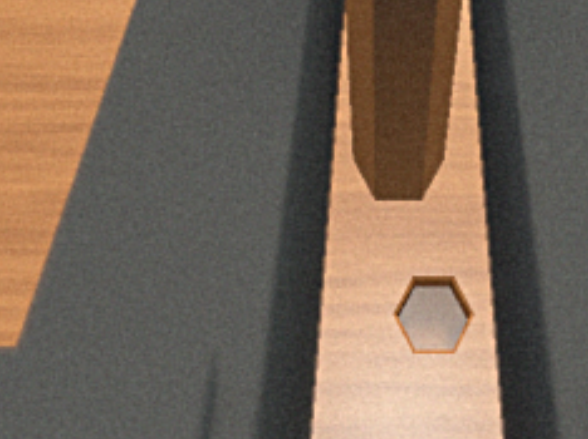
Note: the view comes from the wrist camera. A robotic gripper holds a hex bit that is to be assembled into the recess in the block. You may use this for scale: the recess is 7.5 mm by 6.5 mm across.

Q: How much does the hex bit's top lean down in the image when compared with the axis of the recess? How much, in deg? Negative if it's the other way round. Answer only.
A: -7
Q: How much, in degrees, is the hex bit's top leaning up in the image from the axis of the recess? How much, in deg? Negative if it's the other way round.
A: 7
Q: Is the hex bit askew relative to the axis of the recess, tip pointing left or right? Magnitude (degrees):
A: Left, 1°
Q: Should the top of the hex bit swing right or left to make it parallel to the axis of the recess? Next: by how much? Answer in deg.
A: Left, 1°
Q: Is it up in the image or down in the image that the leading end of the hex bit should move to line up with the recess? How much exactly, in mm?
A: Down, 7.6 mm
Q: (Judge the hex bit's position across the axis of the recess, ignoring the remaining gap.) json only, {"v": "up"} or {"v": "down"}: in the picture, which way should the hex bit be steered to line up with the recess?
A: {"v": "down"}
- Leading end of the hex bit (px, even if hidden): [398, 161]
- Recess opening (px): [433, 314]
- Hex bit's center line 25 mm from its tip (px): [402, 42]
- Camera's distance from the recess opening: 16.2 cm
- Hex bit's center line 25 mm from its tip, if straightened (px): [396, 93]
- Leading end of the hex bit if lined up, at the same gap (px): [443, 268]
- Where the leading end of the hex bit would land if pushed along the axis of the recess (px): [400, 233]
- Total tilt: 7°
